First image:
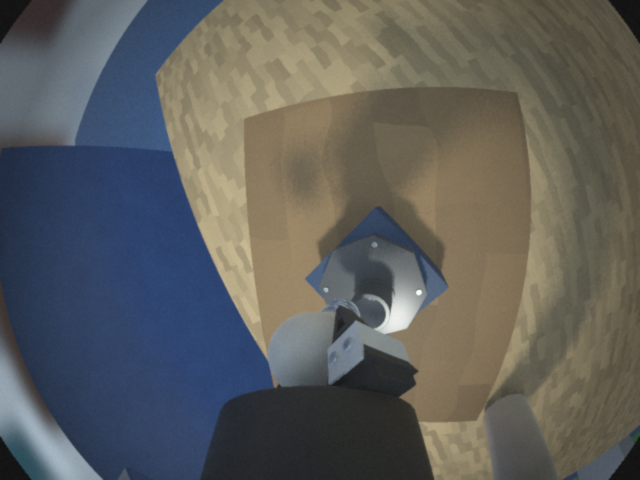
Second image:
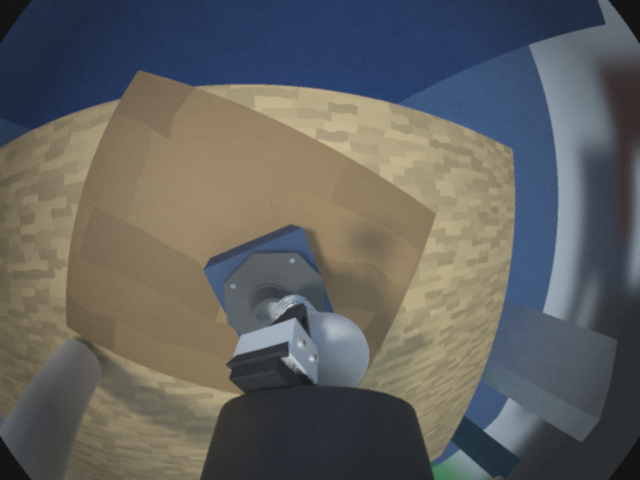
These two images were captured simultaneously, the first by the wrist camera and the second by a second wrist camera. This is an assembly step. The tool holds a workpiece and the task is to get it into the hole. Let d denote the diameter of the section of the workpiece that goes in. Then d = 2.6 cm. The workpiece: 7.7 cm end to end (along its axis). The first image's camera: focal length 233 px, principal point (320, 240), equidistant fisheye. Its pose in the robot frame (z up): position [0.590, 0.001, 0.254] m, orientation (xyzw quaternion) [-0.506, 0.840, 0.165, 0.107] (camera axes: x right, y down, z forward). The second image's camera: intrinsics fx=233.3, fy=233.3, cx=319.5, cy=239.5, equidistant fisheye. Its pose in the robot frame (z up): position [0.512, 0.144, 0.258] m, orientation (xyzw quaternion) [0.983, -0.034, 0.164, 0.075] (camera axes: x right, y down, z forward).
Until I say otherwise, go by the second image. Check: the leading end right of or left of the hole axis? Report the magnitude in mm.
15.0 mm right
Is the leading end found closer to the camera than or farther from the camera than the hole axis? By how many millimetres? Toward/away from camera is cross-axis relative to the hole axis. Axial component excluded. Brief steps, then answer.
The second image: leading end at (292, 310), hole at (273, 318)
The first image: leading end at (342, 314), hole at (368, 314)
Let g be the gap along the axis, d the offset away from the second image's camera, and s the offset to the right in the second image
s ≈ 15.0 mm
In the second image it looks -1.2 mm out along the axis: 0.47 g + 0.88 d - 0.08 s = -1.2
In the first image it looks 6.0 mm out along the axis: 0.48 g - 0.74 d - 0.47 s = 6.0
Solving: g = 14.9 mm, d = -8.0 mm
=> 8.0 mm closer
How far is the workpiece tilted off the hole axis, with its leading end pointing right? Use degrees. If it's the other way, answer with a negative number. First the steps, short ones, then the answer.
Leading end at (292, 310)
50 mm back along its center line: (320, 350)
If it were straight, that would be at (314, 350)
The difference has a component of 5.5 px right
At about 1.94 px/mm, that's 5.5 / 1.94 = 2.8 mm
Its back end leans asin(2.8 / 50) = 3° that way, so its leading end points left
=> -3
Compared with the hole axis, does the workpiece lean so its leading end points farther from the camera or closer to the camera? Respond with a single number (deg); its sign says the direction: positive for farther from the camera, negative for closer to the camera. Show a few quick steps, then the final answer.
Leading end at (292, 310)
50 mm back along its center line: (320, 350)
If it were straight, that would be at (314, 350)
The difference has a component of 3.3 px farther from the camera
At about 1.48 px/mm, that's 3.3 / 1.48 = 2.2 mm
Its back end leans asin(2.2 / 50) = 3° that way, so its leading end points closer to the camera
=> -3
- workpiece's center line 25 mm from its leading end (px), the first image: (331, 330)
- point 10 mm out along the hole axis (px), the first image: (365, 320)
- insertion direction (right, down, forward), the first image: [0.35, -0.17, 0.92]
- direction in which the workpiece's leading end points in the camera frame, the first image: [0.35, -0.10, 0.93]
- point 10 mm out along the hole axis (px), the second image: (275, 324)
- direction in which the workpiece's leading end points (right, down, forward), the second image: [-0.39, -0.16, 0.91]
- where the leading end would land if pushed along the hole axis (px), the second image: (287, 302)
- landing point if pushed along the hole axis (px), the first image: (347, 305)
